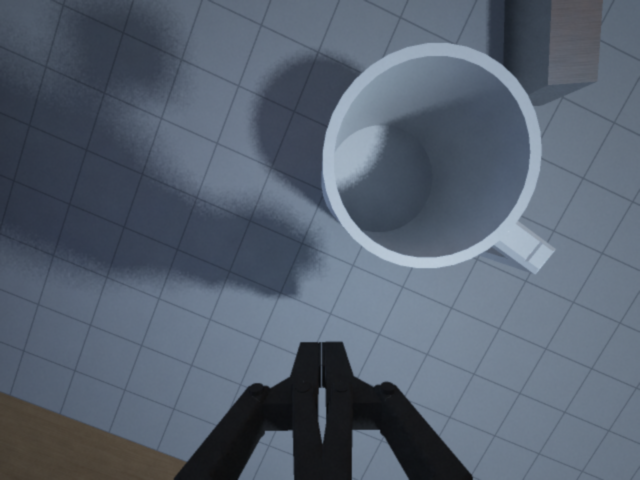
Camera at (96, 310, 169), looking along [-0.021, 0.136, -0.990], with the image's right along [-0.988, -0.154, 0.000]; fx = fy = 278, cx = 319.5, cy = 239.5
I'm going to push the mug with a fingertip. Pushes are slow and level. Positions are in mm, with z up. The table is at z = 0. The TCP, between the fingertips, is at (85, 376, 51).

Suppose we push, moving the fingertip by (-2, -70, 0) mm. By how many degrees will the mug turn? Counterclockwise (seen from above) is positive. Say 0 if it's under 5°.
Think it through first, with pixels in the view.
The push goes from (321, 351) to (352, 196).
In the view, it goes mostly up.
The center of mass is at (404, 182). Projected to the push's height, it's at (416, 180).
The push's line passes left of the center of mass.
Pushing up, left of the center of mass, turns it clockwise.
Answer: -15
